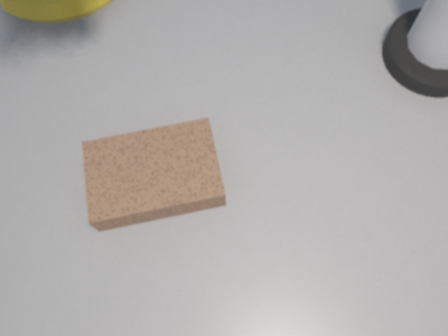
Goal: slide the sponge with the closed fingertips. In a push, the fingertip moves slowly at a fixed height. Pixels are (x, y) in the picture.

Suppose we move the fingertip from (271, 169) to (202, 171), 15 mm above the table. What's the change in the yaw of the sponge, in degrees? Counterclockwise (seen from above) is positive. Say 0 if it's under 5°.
0
